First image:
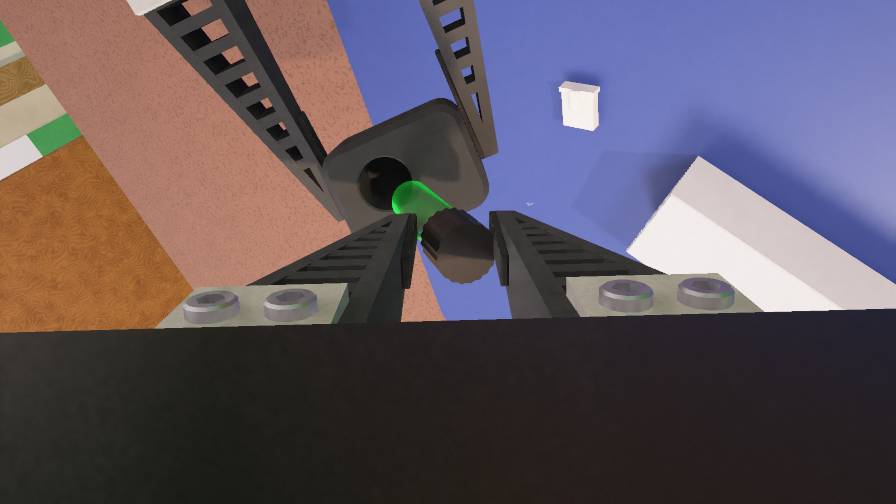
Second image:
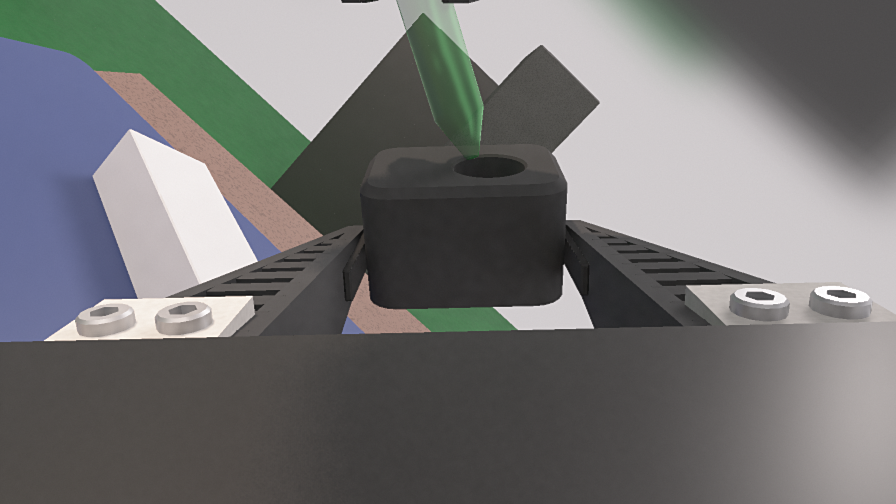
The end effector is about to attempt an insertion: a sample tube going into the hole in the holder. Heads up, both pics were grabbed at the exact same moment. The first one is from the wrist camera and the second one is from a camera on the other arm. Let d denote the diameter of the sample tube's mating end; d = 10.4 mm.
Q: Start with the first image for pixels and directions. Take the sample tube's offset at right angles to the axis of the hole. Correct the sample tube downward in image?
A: No
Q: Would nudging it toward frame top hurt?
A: No
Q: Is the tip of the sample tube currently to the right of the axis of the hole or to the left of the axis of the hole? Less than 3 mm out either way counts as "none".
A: right
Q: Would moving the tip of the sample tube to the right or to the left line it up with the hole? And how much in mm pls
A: left, 4.3 mm
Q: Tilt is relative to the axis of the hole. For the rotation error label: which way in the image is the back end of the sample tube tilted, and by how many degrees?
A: Right, 19°
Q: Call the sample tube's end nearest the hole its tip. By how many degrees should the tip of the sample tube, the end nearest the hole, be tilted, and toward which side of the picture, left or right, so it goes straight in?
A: 19° to the right
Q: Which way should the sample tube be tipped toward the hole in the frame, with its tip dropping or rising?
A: dropping
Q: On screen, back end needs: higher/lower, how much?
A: Higher, 3°
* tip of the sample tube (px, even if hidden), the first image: [401, 191]
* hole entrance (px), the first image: [385, 184]
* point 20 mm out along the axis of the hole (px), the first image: [378, 201]
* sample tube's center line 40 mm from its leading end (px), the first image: [452, 239]
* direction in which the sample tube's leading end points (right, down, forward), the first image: [-0.33, -0.34, 0.88]
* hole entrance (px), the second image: [489, 165]
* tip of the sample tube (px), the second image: [472, 157]
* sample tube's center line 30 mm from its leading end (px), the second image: [427, 10]
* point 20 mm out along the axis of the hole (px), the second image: [488, 63]
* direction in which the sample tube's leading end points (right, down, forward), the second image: [0.30, 0.92, 0.23]
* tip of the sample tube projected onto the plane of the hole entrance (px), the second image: [472, 160]
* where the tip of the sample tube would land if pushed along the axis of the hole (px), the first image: [402, 190]
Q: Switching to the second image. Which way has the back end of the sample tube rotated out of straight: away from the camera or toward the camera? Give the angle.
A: Away from the camera, 11°
